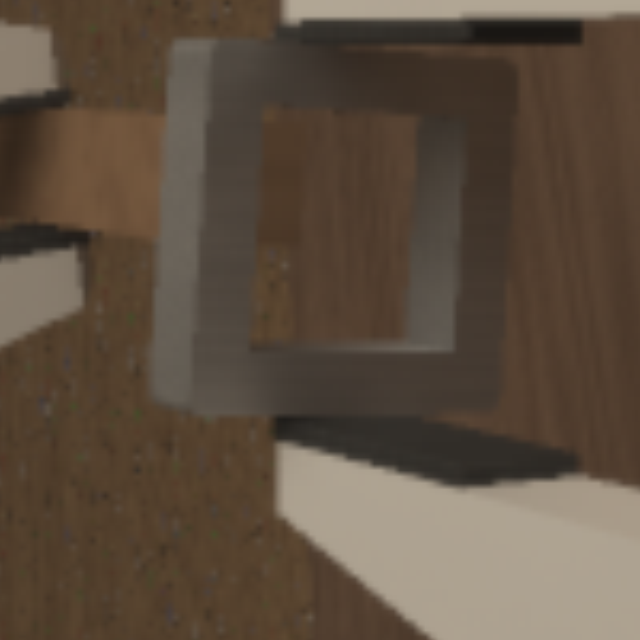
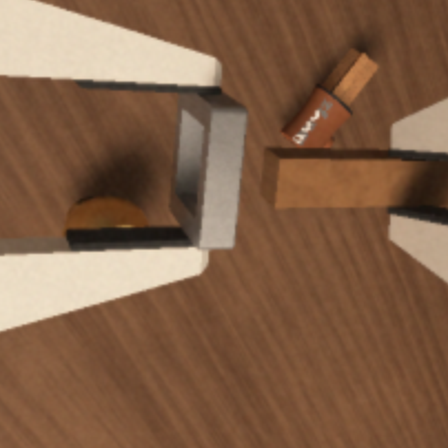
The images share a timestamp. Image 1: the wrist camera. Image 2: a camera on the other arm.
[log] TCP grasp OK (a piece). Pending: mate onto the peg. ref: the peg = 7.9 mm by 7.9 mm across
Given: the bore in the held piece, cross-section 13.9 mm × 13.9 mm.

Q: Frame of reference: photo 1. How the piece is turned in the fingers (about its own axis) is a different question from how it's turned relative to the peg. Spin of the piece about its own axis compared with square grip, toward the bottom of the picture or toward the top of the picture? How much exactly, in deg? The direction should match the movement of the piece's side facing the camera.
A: up, 3°
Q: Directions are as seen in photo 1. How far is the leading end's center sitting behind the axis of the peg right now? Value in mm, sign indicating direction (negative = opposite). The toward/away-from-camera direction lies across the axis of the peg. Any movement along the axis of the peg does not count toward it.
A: +0.4
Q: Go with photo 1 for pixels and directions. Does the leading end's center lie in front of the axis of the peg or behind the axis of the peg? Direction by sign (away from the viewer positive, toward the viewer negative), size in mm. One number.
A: +0.4
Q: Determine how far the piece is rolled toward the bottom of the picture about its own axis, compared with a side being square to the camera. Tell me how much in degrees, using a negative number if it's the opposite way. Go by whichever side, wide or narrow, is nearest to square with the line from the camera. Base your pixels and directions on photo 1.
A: +5
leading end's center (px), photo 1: (314, 225)
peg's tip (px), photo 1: (249, 182)
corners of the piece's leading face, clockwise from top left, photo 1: (168, 36), (470, 59), (450, 402), (145, 405)
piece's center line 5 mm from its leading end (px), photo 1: (359, 231)
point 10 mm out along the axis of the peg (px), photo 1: (334, 191)
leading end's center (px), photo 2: (222, 162)
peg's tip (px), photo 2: (269, 176)
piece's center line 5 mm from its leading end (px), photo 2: (189, 162)
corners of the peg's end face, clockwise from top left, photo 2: (264, 146), (280, 158), (275, 208), (259, 194)
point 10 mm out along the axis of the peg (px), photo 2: (206, 176)
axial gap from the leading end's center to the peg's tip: 7.6 mm
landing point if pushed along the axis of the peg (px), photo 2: (270, 163)
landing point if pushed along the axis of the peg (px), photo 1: (251, 218)
